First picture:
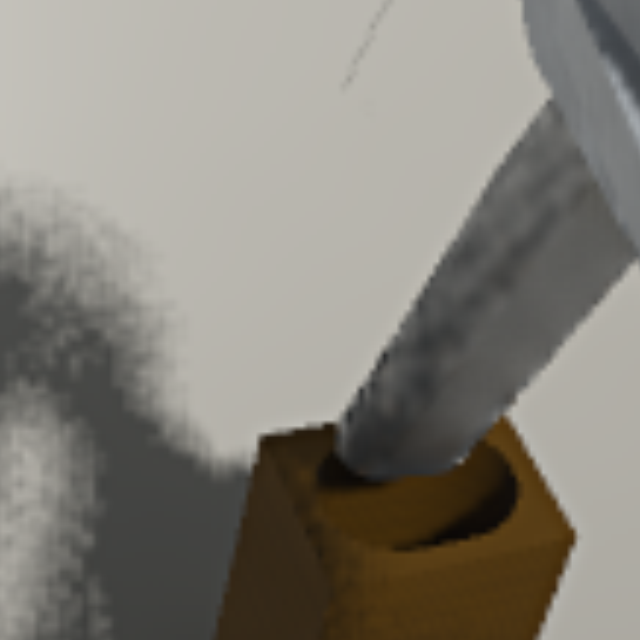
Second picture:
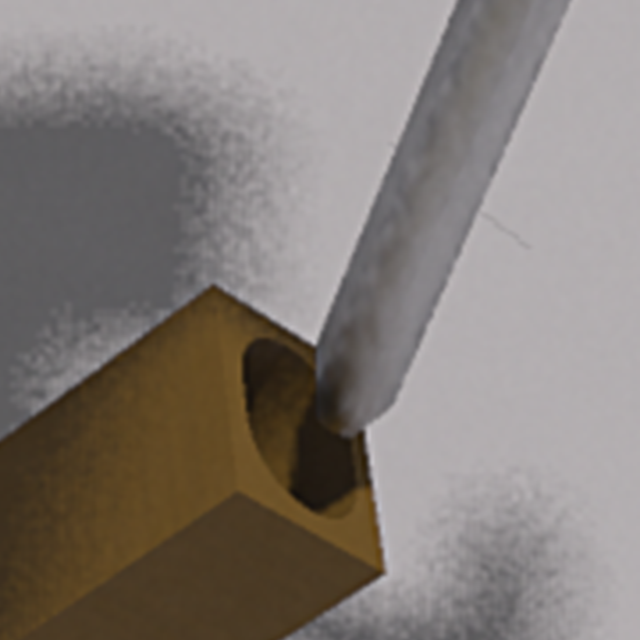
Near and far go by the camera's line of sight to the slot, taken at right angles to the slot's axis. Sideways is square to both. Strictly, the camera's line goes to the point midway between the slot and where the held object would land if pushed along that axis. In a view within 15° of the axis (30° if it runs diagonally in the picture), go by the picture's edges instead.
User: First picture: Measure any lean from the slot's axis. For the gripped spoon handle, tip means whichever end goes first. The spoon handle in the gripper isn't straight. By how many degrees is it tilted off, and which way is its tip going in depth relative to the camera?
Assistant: 28°, tip away from the camera
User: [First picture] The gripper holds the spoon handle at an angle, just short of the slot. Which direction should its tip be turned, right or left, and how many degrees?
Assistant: Right, 7 degrees
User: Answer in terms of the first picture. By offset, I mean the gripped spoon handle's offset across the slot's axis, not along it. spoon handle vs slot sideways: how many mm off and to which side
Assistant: 3 mm, left
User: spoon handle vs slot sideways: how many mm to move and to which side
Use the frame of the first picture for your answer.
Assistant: 3 mm, right
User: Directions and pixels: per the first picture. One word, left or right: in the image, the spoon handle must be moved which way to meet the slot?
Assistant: right
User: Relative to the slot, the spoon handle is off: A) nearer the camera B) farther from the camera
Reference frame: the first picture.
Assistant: B
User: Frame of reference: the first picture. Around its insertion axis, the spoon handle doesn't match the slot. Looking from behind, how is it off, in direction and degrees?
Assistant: Clockwise by 12°
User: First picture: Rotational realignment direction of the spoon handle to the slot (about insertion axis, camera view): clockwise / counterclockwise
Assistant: counterclockwise
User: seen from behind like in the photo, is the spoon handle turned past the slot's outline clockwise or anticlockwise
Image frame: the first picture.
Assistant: clockwise
